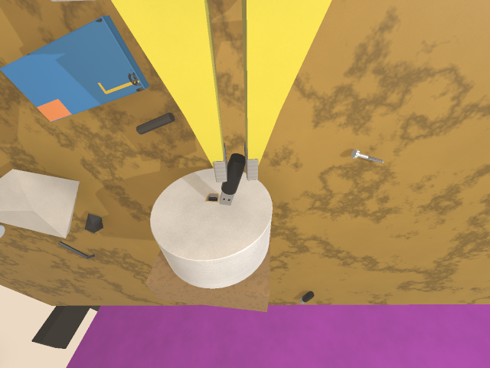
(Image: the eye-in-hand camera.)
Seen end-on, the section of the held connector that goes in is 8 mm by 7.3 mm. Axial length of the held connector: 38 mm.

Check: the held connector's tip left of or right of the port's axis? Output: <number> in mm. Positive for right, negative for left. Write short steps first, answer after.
Tip at x=224, y=201, port at x=212, y=197
Gap along the axis ≈ 3.7 mm
Pushed straight in, it lands at x=225, y=204
Its miss has a component of 11.3 px right
Scale that way ≈ 1.38 px/mm
Offset = 11.3 / 1.38 = 8.2 mm
Answer: +8.2

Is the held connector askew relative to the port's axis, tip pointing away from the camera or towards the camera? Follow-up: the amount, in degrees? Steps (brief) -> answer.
Tip at x=224, y=201
30 mm back along its center line: x=235, y=168
If it were straight, that would be at x=220, y=167
The difference has a component of 1.8 px towards the camera
At about 1.0 px/mm, that's 1.8 / 1.0 = 1.8 mm
Its back end leans asin(1.8 / 30) = 3° that way, so its tip points away from the camera
Answer: 3° away

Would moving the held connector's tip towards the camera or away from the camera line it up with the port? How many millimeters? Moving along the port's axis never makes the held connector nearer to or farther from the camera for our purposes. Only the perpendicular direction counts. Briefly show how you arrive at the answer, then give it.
Tip at x=224, y=201, port at x=212, y=197
Gap along the axis ≈ 3.7 mm
Pushed straight in, it lands at x=225, y=204
Its miss has a component of 9.3 px towards the camera
Scale that way ≈ 0.98 px/mm
Offset = 9.3 / 0.98 = 9.5 mm
Answer: 9.5 mm away
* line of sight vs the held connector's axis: 44°
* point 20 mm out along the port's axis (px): x=209, y=176
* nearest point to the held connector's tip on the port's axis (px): x=212, y=193
